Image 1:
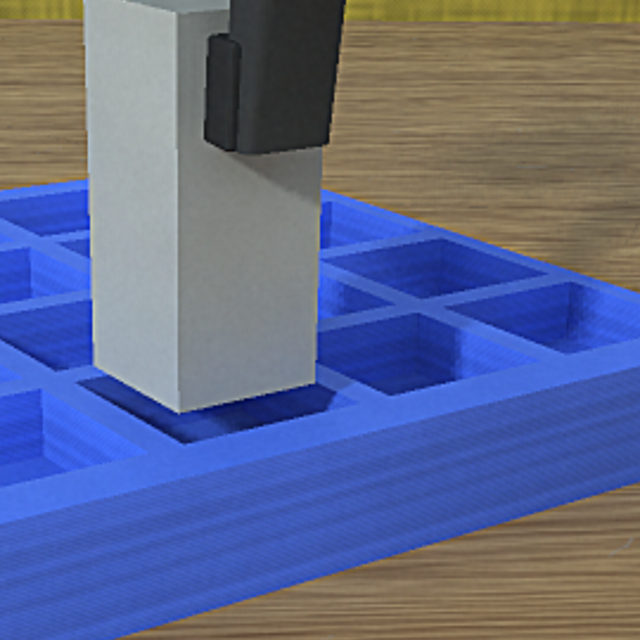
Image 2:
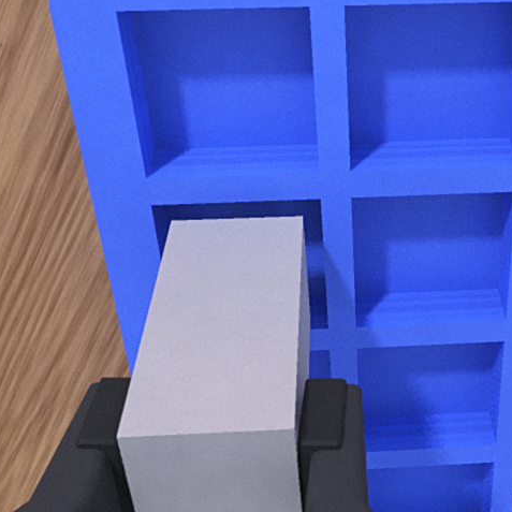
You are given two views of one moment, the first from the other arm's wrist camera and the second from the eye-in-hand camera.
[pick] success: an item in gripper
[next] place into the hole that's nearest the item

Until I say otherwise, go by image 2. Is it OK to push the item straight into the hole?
Yes. It's lined up and straight, so slide it straight in.
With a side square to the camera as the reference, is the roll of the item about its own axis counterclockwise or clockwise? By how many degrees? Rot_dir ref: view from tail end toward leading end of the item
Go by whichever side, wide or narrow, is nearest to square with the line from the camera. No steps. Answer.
counterclockwise, 11°
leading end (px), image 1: (203,374)
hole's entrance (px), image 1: (215,392)
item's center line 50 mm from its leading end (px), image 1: (204,38)
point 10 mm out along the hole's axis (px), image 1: (215,330)
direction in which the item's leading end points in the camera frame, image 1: [-0.02, 0.90, 0.44]
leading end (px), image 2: (243,271)
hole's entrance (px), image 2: (244,270)
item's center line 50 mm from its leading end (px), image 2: (219,462)
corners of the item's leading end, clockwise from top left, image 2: (171,220), (302,216), (310,317), (188,322)
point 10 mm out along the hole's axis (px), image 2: (241,300)
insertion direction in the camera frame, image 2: [-0.08, -0.57, 0.82]
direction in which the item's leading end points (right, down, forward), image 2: [-0.07, -0.57, 0.82]
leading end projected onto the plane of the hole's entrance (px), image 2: (244,261)
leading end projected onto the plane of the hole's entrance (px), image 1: (203,394)
